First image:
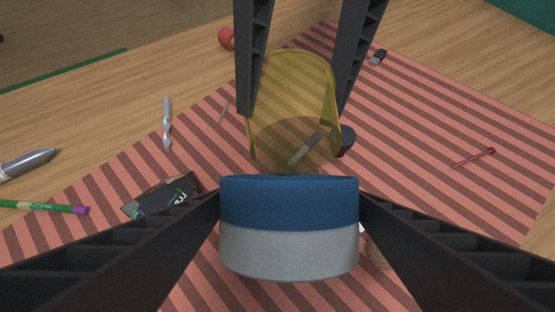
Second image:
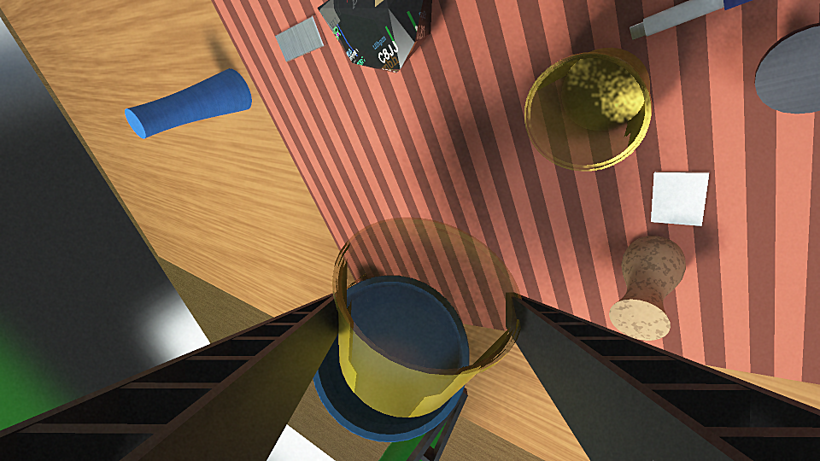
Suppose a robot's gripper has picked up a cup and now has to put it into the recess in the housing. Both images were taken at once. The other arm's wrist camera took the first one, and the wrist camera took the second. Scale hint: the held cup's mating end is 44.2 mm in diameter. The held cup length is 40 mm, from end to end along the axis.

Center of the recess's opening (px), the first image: [288, 176]
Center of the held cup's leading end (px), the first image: [296, 149]
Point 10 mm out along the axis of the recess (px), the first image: [288, 154]
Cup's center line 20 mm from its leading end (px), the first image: [290, 119]
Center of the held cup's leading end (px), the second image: [401, 353]
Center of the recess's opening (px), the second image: [389, 354]
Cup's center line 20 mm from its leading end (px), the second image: [414, 322]
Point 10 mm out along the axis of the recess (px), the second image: [387, 355]
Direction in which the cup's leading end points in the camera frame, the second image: [-0.22, 0.72, 0.66]
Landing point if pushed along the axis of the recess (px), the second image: [403, 351]
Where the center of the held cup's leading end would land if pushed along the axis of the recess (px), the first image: [296, 176]
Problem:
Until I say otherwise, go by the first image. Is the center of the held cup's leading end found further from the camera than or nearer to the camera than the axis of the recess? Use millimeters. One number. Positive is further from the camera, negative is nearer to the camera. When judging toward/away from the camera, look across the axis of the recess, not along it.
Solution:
4.0
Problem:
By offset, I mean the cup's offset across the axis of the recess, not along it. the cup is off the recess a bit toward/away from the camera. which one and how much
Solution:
away, 4.0 mm
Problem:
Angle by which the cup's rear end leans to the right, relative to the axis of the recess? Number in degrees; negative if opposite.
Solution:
-8
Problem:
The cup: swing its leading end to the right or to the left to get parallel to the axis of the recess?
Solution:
Left
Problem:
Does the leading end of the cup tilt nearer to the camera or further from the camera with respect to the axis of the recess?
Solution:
Nearer
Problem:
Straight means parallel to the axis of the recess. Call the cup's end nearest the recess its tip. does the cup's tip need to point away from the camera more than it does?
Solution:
yes
